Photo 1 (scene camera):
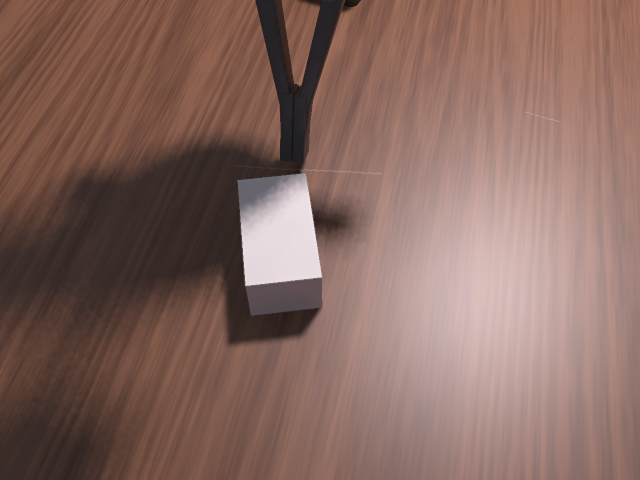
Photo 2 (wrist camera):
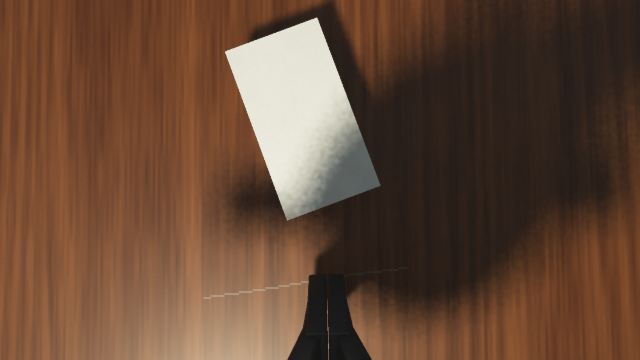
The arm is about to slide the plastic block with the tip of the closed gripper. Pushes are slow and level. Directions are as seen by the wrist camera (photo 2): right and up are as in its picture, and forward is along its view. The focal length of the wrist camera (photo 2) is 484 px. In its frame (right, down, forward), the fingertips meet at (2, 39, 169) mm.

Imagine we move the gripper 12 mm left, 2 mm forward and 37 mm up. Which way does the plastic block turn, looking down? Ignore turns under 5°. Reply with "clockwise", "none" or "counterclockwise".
clockwise
